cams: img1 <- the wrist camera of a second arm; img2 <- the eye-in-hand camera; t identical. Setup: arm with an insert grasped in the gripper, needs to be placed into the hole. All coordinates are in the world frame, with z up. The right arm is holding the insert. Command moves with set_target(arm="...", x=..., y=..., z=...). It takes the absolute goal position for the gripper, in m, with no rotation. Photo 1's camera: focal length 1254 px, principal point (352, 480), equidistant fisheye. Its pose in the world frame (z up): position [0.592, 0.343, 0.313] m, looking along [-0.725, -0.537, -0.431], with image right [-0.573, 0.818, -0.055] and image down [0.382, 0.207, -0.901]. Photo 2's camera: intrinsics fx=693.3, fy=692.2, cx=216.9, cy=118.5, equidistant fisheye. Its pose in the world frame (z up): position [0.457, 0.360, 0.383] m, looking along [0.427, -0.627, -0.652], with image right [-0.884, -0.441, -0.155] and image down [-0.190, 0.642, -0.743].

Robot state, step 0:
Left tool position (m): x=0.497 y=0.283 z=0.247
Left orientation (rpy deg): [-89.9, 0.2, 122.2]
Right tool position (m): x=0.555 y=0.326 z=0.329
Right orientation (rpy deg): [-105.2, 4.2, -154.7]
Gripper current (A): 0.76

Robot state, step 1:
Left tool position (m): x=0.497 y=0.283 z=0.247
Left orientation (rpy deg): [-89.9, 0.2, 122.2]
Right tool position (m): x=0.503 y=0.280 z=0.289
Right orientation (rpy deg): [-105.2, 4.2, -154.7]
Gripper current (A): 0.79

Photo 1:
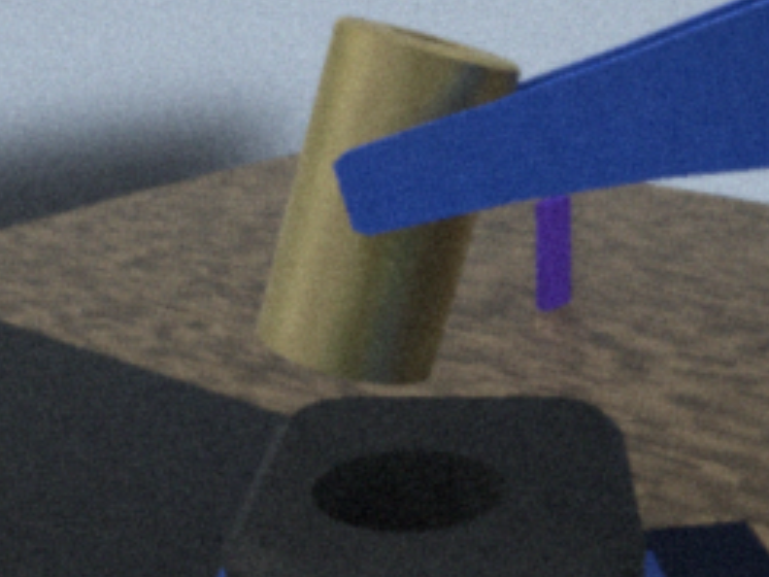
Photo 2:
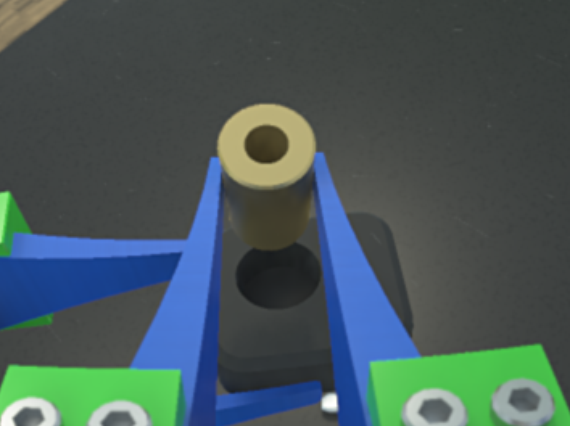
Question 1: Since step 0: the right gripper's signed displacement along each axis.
x=-0.052 y=-0.046 z=-0.040
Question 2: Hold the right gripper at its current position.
set_target(arm="right", x=0.503, y=0.280, z=0.289)
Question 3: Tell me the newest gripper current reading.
0.79 A
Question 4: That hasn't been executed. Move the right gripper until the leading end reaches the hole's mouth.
set_target(arm="right", x=0.500, y=0.285, z=0.275)
